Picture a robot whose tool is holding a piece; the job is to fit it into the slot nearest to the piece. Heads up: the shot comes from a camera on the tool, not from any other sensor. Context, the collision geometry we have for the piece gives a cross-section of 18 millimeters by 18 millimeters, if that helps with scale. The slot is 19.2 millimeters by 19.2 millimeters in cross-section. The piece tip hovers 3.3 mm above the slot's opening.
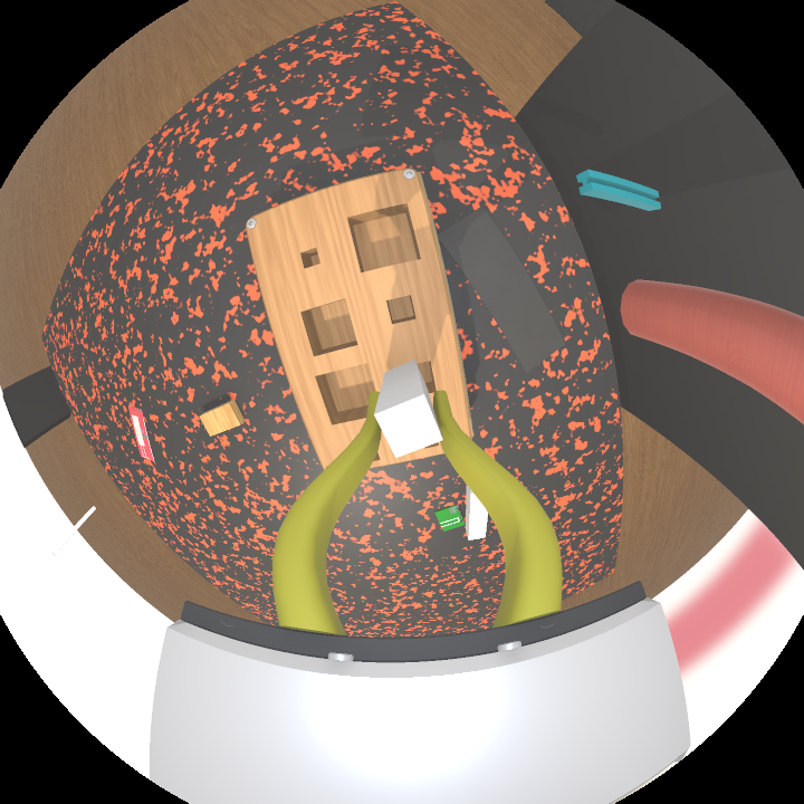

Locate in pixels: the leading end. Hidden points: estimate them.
(406, 380)
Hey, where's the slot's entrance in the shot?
(417, 380)
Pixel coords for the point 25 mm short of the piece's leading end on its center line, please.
(407, 392)
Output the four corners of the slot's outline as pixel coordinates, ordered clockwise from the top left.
(397, 368), (430, 360), (436, 391), (404, 398)
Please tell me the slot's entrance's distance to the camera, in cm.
16.2 cm
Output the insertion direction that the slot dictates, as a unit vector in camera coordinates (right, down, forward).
[-0.02, -0.38, 0.93]
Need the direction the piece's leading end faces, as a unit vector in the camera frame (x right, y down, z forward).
[0.00, -0.32, 0.95]
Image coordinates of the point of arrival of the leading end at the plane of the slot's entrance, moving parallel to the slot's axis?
(406, 378)
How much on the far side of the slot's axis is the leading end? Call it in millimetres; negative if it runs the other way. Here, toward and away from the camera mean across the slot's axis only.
-2
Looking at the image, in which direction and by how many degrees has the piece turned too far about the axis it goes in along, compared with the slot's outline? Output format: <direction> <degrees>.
counterclockwise 10.3
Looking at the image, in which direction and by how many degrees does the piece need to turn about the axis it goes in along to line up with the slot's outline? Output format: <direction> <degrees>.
clockwise 10.3
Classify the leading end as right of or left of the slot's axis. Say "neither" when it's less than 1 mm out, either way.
Left
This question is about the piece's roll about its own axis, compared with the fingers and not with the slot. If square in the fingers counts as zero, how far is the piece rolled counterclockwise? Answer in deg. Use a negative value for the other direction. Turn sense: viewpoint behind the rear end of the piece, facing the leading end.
+22.6
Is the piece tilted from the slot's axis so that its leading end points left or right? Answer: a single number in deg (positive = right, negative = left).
+0.2
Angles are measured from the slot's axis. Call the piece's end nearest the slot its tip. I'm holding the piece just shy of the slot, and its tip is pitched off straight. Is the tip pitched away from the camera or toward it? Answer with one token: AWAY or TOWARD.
AWAY
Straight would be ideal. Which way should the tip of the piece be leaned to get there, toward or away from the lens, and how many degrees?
Toward the lens, 4.0°
